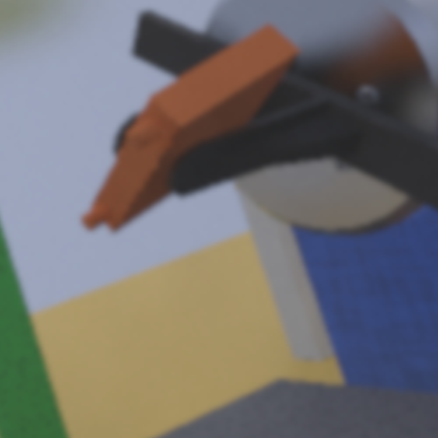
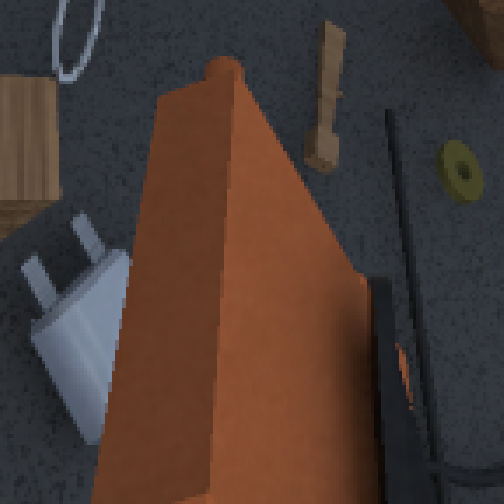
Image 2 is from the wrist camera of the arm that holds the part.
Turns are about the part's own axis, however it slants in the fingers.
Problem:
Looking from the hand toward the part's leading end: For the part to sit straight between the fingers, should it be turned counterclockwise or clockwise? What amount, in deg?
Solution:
24 degrees clockwise
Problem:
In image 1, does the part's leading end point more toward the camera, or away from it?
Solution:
toward
